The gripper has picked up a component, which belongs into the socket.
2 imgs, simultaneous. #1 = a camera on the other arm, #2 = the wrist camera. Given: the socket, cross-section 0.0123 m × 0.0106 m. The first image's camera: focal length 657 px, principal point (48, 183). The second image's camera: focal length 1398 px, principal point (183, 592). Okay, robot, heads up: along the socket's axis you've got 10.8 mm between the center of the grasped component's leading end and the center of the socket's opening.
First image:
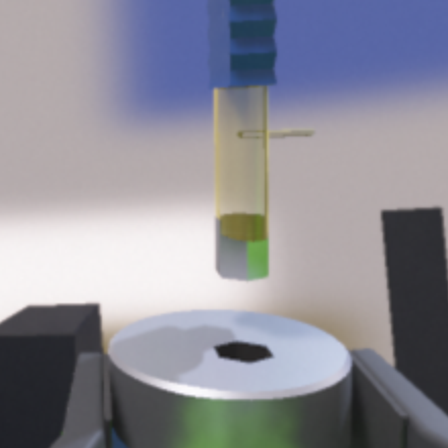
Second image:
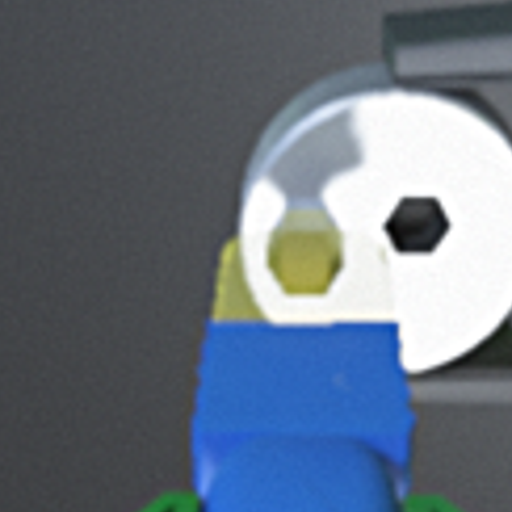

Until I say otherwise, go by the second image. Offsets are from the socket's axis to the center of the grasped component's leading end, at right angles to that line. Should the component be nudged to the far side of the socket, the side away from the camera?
Yes
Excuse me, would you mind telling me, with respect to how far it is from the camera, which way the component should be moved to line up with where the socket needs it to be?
Farther from the camera
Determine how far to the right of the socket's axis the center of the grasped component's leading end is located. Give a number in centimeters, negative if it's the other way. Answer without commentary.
-1.70
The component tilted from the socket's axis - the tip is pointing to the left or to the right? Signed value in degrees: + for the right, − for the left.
0
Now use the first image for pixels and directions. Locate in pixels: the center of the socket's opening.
(243, 351)
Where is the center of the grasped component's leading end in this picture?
(241, 274)
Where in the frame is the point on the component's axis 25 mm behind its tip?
(240, 162)
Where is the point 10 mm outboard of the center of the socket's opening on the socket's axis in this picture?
(242, 302)
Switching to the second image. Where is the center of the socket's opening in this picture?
(417, 226)
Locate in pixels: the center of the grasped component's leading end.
(305, 231)
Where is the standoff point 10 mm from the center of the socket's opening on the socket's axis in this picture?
(421, 251)
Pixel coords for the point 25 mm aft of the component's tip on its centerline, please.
(304, 300)
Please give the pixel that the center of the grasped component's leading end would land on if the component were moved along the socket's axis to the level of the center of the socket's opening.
(306, 205)
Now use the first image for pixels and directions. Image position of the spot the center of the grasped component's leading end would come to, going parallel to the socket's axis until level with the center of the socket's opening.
(242, 322)
